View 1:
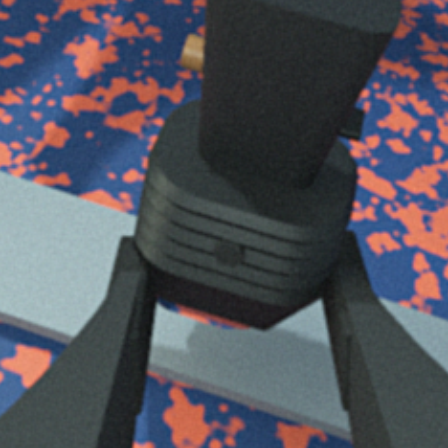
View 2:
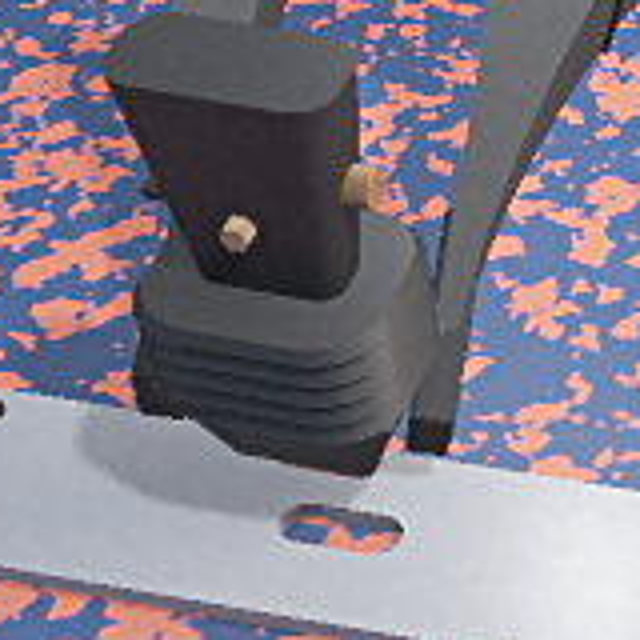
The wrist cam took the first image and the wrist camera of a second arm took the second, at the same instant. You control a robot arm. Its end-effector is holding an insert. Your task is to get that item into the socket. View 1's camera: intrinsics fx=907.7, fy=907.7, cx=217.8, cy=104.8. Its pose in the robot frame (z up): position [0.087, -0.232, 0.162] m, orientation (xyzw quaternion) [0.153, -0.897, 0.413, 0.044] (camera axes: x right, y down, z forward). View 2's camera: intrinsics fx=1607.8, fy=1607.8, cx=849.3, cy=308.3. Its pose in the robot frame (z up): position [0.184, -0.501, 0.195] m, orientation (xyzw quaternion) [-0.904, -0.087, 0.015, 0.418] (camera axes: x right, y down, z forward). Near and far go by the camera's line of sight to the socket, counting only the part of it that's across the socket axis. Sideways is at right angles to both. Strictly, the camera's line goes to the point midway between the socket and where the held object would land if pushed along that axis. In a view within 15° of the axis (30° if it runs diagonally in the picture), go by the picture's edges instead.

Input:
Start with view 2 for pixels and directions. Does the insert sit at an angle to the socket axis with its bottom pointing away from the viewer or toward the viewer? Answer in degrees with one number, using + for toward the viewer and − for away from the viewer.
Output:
-5
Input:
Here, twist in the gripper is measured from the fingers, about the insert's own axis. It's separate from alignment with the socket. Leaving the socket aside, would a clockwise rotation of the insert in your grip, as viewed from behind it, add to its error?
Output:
Yes
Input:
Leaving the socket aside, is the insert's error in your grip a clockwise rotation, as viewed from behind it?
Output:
Yes
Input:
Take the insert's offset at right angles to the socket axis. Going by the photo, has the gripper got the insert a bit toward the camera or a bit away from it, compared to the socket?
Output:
A bit away from the camera, 7.1 mm.
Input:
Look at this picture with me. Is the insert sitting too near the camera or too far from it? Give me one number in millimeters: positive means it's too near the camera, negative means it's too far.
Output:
-7.1 mm
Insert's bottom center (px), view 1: [214, 310]
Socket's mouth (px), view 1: [199, 304]
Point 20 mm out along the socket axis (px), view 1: [218, 244]
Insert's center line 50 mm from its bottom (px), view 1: [269, 116]
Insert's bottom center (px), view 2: [328, 458]
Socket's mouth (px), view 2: [340, 528]
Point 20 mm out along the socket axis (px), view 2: [318, 436]
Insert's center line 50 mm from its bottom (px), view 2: [268, 215]
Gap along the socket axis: 8.2 mm
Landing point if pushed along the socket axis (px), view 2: [336, 495]
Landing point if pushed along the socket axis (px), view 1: [206, 333]
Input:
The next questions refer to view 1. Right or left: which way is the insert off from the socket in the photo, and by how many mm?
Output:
Right, 3.4 mm
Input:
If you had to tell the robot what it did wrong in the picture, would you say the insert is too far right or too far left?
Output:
I'd say it's too far right.
